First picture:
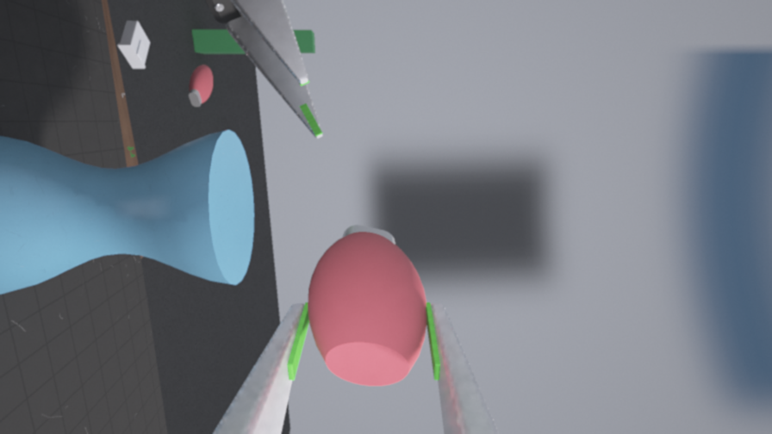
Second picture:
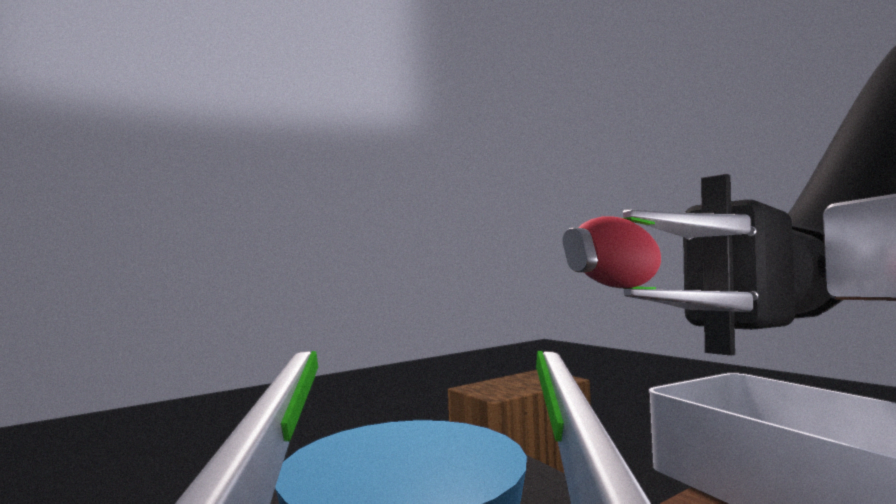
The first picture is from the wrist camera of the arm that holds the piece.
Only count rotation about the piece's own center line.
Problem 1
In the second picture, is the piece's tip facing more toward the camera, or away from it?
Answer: Toward
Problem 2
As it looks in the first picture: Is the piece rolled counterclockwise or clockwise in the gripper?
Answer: Clockwise
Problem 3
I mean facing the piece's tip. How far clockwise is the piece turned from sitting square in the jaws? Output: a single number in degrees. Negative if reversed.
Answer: -15
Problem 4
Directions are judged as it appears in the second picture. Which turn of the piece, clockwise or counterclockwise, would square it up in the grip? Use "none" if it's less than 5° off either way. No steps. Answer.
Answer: Clockwise
